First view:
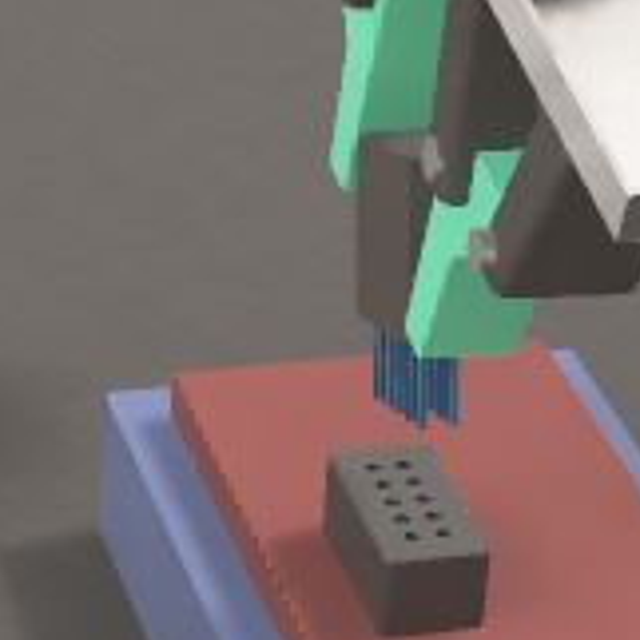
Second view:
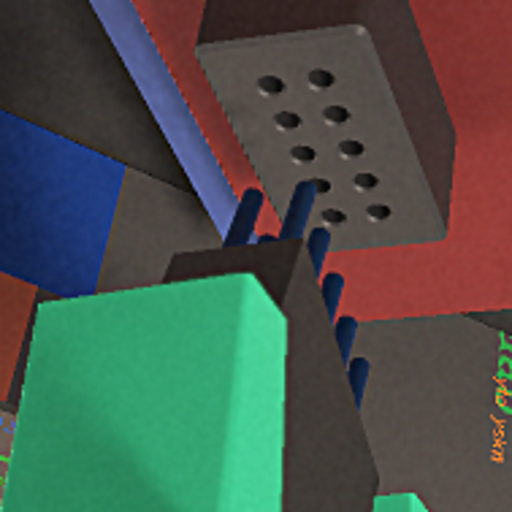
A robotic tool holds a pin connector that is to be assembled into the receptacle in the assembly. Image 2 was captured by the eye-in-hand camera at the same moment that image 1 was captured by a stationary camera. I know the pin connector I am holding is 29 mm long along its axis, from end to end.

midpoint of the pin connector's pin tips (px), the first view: [416, 411]
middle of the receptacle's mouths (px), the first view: [407, 499]
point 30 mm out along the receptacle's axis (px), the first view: [428, 258]
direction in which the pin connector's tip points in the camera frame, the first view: [0.01, 0.98, 0.17]
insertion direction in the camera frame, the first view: [-0.02, 0.88, 0.47]
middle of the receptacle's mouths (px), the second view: [327, 153]
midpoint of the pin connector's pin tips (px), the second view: [308, 283]
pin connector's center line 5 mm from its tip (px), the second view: [294, 329]
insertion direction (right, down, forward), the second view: [0.09, -0.80, 0.60]
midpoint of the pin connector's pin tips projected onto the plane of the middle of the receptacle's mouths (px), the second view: [328, 154]
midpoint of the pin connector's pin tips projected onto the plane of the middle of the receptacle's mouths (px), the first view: [408, 499]
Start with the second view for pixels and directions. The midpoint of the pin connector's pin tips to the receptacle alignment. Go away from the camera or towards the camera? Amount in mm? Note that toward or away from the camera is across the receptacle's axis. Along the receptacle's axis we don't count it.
0 mm
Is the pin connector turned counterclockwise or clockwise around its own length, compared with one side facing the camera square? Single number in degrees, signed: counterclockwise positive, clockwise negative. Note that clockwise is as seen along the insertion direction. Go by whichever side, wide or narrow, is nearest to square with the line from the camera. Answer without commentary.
+29
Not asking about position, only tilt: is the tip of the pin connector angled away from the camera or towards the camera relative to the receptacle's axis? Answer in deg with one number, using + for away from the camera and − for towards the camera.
+18
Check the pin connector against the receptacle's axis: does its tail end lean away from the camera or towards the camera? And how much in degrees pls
towards, 18 degrees
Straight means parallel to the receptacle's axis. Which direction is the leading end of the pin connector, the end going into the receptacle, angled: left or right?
right
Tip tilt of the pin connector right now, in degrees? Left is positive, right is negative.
-5°
